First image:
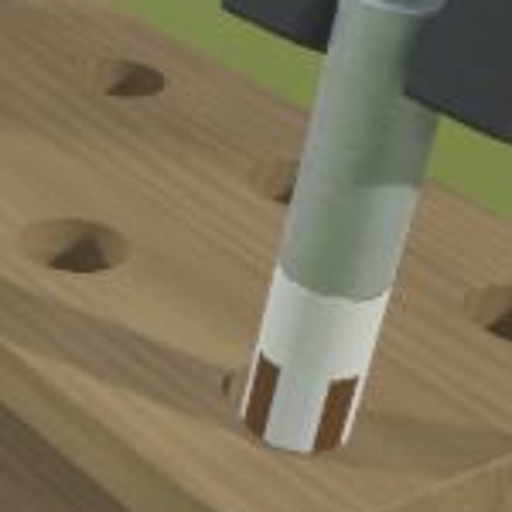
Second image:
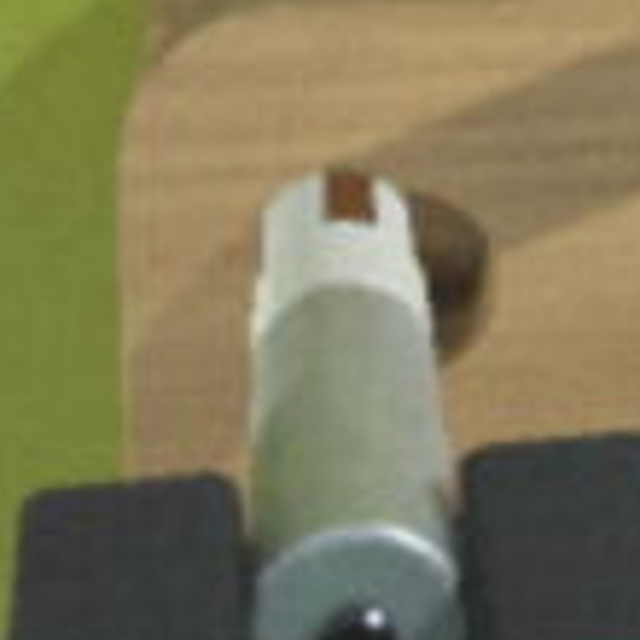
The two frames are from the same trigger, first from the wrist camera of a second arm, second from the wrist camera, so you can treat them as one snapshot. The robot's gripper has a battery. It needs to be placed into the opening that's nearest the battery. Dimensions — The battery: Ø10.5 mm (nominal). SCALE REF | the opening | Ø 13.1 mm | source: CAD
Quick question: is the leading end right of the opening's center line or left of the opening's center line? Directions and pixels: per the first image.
Right
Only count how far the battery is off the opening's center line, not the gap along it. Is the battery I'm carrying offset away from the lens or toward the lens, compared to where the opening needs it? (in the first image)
It's offset toward the lens.
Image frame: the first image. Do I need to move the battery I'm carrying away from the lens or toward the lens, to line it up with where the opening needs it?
I need to move it away from the lens.
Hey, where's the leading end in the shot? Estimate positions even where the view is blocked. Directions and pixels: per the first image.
[294, 424]
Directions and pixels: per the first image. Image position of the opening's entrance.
[287, 396]
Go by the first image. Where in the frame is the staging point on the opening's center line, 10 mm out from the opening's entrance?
[309, 310]
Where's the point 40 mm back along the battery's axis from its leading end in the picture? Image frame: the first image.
[397, 33]
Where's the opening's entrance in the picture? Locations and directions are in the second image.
[401, 286]
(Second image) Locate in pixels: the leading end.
[337, 244]
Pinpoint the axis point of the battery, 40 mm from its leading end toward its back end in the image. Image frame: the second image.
[354, 586]
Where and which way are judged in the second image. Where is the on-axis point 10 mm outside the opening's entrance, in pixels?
[409, 354]
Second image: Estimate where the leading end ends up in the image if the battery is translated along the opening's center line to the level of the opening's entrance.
[337, 243]
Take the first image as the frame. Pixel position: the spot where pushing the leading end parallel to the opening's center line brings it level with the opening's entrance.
[293, 425]
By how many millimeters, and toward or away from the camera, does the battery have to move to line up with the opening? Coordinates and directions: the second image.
3 mm away from the camera.
